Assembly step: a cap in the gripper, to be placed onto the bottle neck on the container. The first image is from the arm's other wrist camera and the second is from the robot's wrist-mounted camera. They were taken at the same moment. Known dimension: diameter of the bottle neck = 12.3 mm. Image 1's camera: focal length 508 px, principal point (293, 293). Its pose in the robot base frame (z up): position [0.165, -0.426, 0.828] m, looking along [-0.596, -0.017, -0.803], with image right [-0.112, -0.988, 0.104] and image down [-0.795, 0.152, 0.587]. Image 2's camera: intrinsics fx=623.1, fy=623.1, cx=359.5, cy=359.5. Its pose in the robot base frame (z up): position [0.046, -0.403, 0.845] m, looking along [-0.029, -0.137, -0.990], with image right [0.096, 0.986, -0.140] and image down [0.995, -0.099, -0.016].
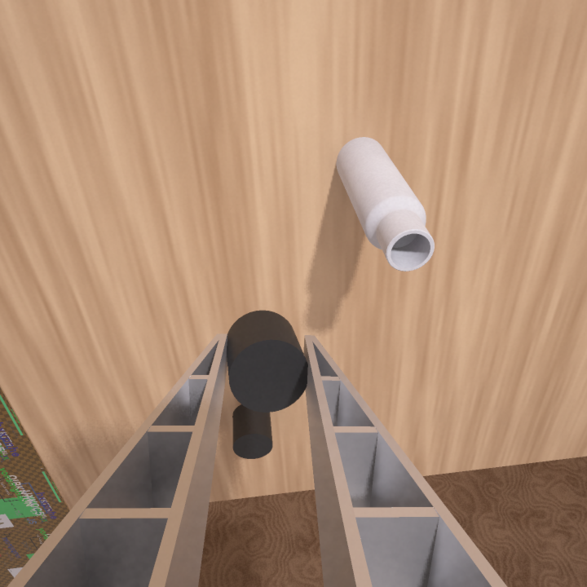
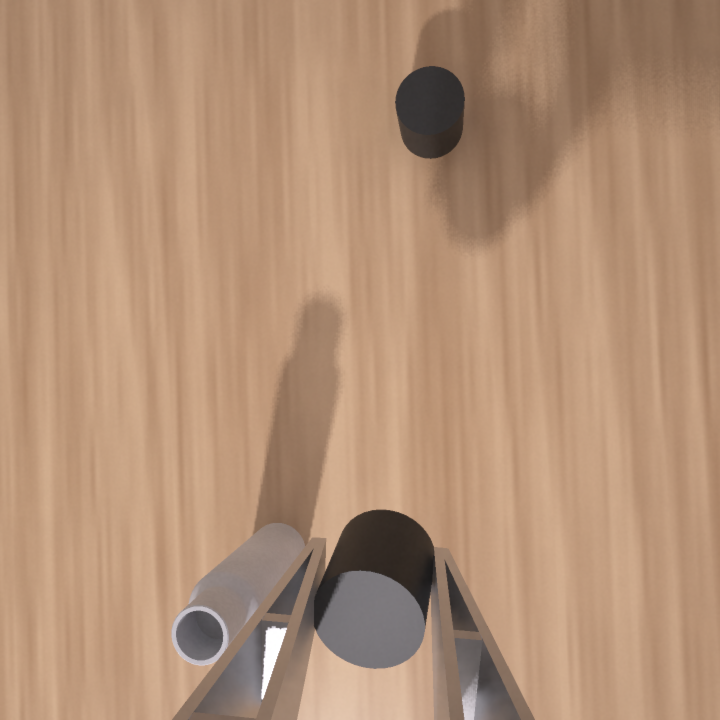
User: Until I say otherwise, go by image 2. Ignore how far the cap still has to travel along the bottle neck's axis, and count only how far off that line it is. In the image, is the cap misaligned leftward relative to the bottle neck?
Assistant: No
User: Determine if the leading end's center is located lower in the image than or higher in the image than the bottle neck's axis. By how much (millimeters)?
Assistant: 20.3 mm higher
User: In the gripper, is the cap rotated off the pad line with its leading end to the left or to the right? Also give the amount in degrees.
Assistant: 7 degrees right
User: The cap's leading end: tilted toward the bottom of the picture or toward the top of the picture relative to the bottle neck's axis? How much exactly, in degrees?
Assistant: 17 degrees up
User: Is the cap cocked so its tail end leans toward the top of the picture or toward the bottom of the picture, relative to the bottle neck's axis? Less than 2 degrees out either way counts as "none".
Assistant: Down
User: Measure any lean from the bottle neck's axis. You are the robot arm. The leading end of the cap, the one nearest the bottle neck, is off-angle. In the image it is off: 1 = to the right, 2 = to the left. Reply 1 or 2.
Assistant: 1
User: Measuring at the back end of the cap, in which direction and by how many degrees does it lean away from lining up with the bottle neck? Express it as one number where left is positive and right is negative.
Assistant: +4°
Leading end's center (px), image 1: (261, 342)
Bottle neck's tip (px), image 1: (410, 251)
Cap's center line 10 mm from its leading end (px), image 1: (265, 359)
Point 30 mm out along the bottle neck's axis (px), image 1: (453, 328)
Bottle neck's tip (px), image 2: (199, 635)
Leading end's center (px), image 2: (386, 552)
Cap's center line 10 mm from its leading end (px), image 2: (377, 586)
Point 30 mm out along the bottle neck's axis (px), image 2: (123, 717)
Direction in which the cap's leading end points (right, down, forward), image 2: [0.20, -0.28, 0.94]
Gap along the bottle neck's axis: 6.6 mm
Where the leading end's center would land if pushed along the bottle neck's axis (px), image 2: (389, 542)
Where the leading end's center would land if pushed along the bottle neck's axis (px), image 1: (259, 326)
